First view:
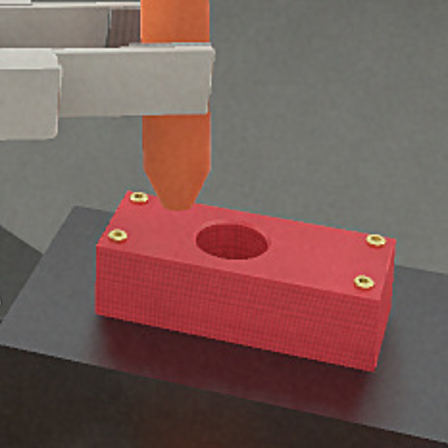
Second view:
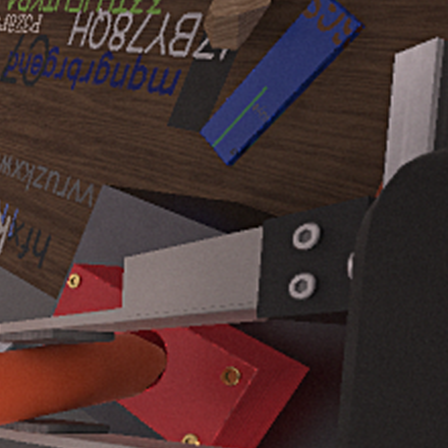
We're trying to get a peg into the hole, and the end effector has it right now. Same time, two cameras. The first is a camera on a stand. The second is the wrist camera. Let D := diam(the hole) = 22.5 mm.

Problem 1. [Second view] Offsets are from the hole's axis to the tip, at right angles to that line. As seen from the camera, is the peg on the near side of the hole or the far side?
near
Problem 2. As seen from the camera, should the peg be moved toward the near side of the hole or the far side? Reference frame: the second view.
far
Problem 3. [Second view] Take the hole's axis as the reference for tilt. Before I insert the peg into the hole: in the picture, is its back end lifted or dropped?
Dropped
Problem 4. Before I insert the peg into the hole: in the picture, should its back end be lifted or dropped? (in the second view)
Lifted
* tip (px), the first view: (177, 204)
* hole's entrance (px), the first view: (231, 239)
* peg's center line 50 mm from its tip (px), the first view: (175, 53)
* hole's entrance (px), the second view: (138, 359)
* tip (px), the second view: (153, 360)
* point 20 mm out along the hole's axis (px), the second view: (97, 360)
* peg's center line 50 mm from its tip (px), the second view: (34, 382)
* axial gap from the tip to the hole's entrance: 13.8 mm
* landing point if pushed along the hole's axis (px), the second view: (182, 359)
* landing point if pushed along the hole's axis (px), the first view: (176, 243)
